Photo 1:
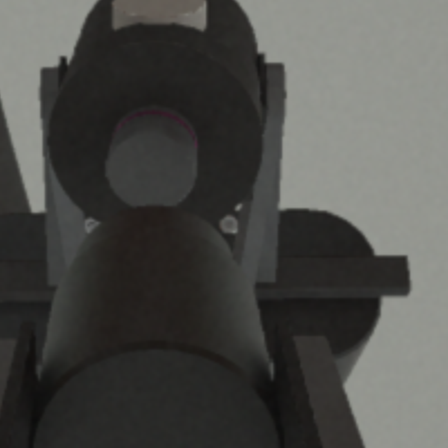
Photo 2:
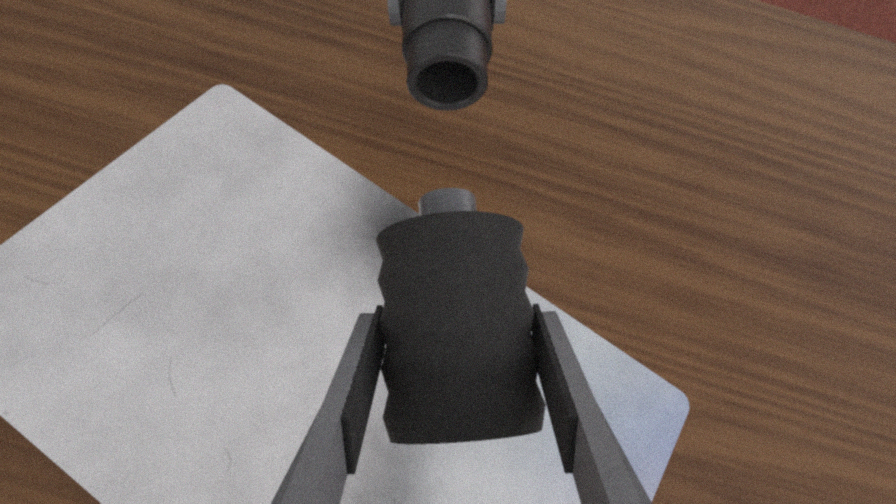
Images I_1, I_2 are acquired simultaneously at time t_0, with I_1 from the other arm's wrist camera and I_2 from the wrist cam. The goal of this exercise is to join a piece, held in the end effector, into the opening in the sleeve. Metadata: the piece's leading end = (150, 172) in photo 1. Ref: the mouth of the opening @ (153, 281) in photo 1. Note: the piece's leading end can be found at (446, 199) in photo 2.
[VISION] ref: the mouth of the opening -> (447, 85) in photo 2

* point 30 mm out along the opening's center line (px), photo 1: (152, 194)
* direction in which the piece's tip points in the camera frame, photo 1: [-0.08, 0.49, -0.87]
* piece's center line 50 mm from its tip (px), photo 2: (465, 429)
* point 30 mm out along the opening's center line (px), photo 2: (447, 191)
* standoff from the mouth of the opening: 30.1 mm
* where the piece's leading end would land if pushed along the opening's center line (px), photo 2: (446, 94)
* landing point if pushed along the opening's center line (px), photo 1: (151, 256)

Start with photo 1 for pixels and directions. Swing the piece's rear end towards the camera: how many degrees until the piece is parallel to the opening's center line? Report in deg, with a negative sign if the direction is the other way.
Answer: -7

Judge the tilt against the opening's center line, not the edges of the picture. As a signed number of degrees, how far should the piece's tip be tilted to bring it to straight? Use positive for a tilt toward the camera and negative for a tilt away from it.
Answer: +7°

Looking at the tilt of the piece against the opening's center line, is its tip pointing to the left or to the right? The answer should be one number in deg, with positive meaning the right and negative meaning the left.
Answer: -4

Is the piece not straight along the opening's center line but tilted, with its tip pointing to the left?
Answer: yes

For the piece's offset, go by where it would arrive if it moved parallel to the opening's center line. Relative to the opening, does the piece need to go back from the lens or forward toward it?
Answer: Back from the lens, 3.3 mm.

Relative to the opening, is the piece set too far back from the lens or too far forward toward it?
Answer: Too far forward toward the lens, 3.3 mm.
